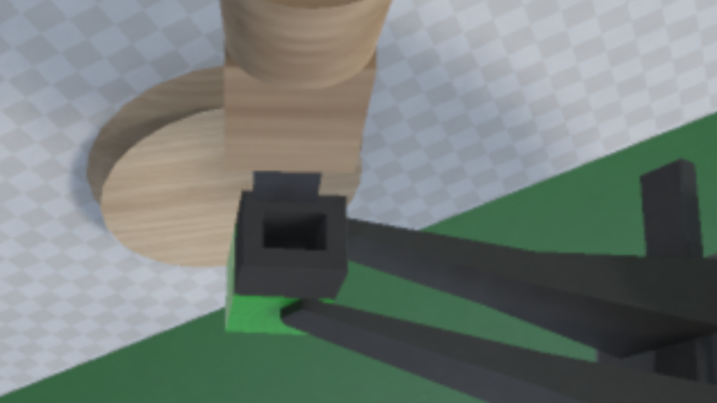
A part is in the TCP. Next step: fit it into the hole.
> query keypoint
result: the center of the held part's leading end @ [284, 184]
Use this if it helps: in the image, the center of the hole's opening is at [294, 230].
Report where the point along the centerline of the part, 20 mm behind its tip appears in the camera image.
[292, 110]
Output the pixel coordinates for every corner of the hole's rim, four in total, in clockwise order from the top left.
[263, 210], [326, 213], [326, 250], [262, 247]
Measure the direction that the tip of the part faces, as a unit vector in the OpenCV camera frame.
[0.00, 0.31, 0.95]
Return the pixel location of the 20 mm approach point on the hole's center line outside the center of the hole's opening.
[314, 172]
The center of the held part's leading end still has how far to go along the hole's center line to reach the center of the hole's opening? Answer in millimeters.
9.9 mm
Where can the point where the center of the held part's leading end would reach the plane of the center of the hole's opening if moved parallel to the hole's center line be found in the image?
[276, 212]
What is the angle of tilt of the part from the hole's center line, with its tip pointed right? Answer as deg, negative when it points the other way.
5
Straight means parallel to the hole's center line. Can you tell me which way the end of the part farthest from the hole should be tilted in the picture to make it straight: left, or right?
Right
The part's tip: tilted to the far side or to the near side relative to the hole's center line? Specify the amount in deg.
2 deg to the near side
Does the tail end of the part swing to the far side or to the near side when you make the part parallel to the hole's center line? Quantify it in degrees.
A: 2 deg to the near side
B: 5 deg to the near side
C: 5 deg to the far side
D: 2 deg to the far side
A
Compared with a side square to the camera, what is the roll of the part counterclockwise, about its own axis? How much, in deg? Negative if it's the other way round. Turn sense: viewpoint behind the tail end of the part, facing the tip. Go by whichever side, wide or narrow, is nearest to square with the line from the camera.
5
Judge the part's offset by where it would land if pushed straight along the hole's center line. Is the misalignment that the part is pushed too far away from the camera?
Yes
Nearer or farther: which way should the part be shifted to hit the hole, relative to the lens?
Nearer
